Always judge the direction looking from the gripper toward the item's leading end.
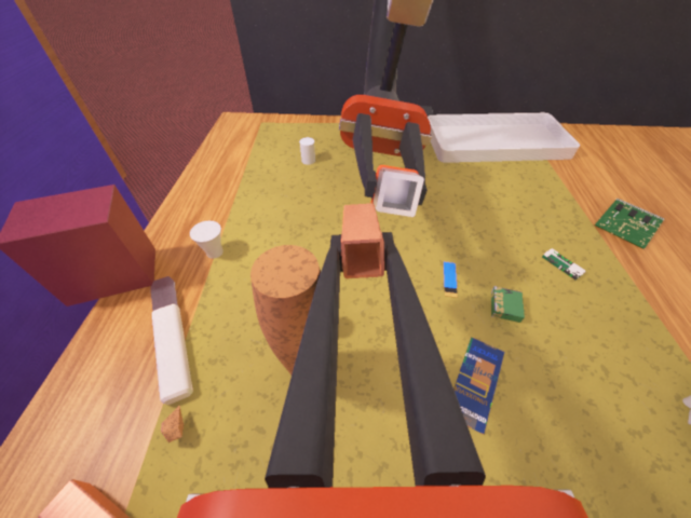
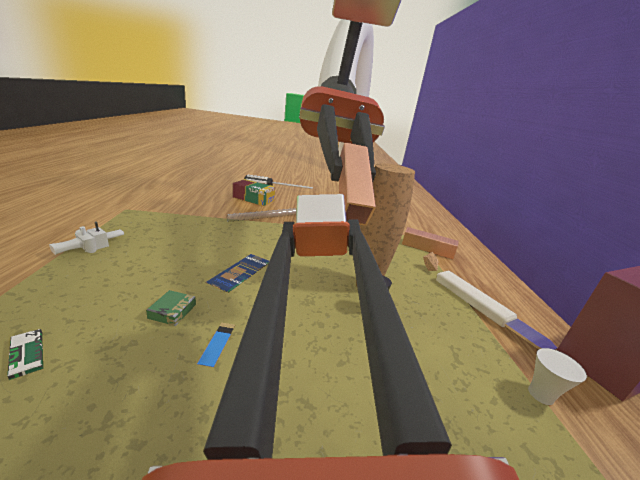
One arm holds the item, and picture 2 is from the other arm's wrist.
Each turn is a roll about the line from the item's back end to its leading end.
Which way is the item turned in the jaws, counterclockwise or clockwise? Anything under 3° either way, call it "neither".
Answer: neither
